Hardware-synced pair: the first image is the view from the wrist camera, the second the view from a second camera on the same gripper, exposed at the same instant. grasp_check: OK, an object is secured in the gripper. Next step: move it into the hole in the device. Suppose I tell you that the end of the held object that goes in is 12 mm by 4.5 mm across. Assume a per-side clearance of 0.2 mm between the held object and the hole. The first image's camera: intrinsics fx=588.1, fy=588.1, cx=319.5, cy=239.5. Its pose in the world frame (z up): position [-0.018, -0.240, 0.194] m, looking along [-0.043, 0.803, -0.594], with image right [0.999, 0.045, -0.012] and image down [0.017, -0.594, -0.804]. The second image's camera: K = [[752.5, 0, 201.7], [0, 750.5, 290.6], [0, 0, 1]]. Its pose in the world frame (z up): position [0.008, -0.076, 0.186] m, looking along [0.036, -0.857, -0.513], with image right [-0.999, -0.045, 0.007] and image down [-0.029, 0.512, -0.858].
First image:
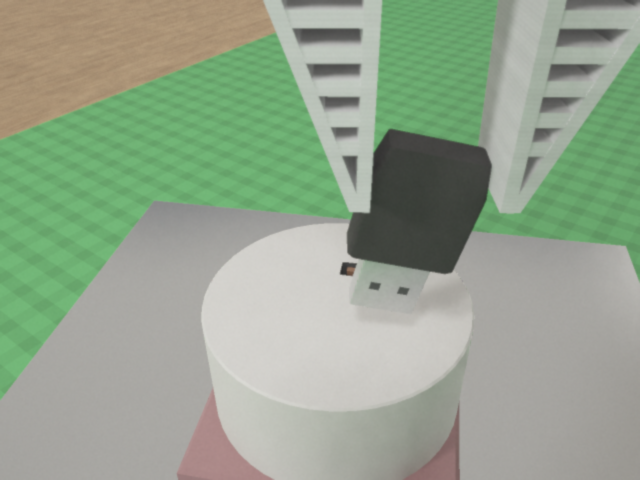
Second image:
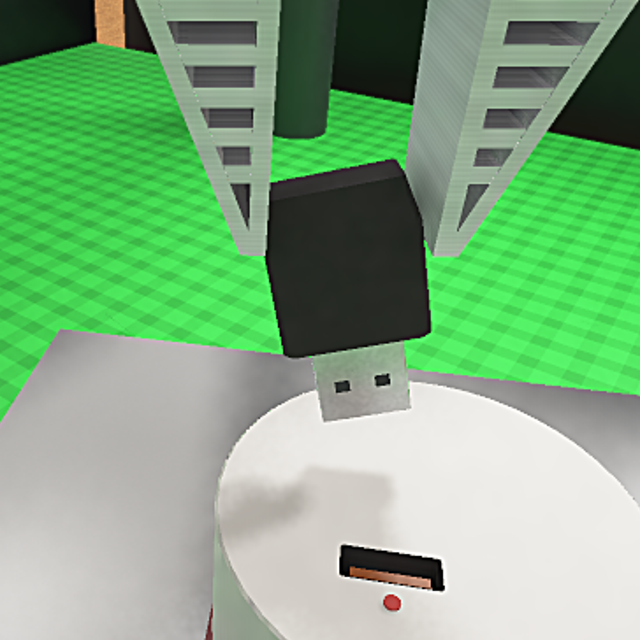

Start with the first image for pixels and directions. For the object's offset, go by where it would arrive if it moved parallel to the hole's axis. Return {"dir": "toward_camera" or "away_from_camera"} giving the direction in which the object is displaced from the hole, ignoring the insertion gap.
{"dir": "toward_camera"}
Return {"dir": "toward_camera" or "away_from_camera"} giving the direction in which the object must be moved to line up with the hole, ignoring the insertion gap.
{"dir": "away_from_camera"}
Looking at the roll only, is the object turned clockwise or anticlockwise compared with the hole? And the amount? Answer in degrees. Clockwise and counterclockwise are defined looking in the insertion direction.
10° anticlockwise
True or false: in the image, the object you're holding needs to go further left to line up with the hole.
True
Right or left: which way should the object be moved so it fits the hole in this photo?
left
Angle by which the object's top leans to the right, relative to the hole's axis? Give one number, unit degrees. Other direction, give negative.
13
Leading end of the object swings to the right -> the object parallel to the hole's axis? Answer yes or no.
Yes
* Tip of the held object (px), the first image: (379, 301)
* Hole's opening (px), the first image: (367, 271)
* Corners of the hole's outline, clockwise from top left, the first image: (342, 261), (396, 267), (394, 281), (339, 274)
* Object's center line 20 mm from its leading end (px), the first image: (412, 218)
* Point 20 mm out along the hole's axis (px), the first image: (371, 195)
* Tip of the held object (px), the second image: (364, 406)
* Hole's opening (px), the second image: (390, 567)
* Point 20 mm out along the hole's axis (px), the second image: (415, 443)
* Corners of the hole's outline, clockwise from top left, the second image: (340, 543), (441, 559), (445, 592), (338, 575)
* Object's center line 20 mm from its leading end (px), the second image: (346, 282)
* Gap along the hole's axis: 9 mm
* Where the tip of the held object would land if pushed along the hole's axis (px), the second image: (357, 454)
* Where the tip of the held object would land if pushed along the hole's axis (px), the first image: (377, 334)
